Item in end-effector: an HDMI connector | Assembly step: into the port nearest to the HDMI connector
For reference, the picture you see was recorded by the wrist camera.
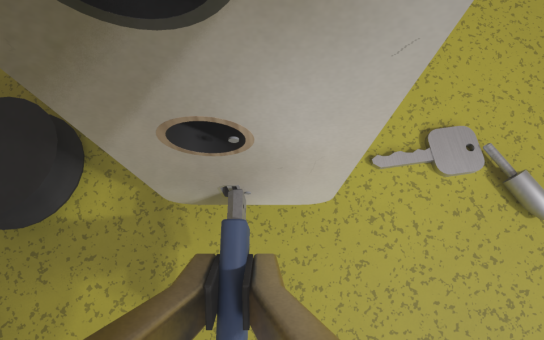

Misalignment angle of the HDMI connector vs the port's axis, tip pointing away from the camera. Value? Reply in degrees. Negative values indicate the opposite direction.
0

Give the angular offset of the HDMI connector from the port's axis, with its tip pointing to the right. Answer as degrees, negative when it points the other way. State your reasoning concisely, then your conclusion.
Tip at [237, 195]
30 mm back along its center line: [234, 298]
If it were straight, that would be at [234, 298]
The difference has a component of 0.1 px to the right
At about 3.56 px/mm, that's 0.1 / 3.56 = 0.0 mm
Its tail end leans asin(0.0 / 30) = 0° that way
Final answer: 0

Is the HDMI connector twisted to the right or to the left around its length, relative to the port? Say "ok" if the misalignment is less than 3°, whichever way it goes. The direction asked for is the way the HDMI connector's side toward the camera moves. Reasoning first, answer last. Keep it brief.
Across its tip, its midline runs from [230, 195] to [244, 195]
Matched to the port, that would run from [230, 195] to [244, 195]
So it's rolled about 0°
Final answer: ok

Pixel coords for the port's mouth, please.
[230, 192]

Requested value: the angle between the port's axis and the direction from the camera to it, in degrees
75

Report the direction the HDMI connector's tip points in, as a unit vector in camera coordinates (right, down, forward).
[0.00, -0.95, 0.32]

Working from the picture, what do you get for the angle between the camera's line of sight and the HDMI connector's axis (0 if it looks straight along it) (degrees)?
76

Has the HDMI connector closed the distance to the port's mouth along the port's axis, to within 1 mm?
Yes

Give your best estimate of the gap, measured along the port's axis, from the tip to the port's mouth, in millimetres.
0.2

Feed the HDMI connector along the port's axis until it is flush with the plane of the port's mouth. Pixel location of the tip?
[237, 194]
